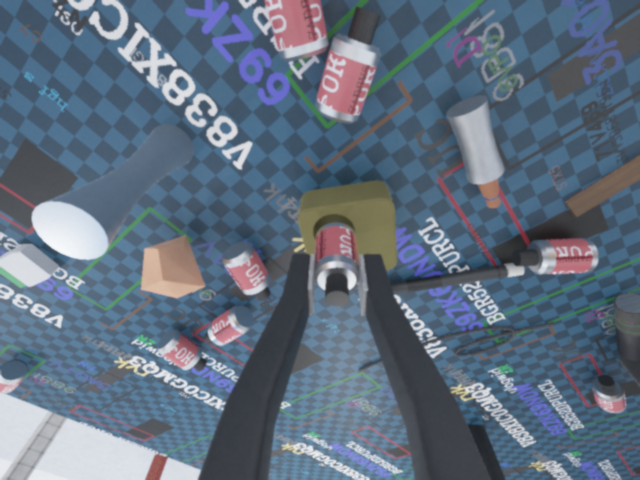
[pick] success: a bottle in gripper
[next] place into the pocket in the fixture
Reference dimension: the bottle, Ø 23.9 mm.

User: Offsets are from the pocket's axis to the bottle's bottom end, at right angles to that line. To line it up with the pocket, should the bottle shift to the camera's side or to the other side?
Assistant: the other side

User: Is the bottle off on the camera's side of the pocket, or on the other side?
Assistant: the camera's side

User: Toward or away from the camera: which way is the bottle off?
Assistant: Toward the camera

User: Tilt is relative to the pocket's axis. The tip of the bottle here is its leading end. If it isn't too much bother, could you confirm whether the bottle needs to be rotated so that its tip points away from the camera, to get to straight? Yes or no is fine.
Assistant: Yes

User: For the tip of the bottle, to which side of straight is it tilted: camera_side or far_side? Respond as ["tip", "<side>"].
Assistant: ["tip", "camera_side"]

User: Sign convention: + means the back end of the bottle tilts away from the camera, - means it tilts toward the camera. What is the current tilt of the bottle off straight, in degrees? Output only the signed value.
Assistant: +5.2

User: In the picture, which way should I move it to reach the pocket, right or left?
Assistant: left

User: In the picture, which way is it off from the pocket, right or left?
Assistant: right

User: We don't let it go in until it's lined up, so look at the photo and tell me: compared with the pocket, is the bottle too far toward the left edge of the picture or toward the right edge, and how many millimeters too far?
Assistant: Toward the right edge, 1.1 mm
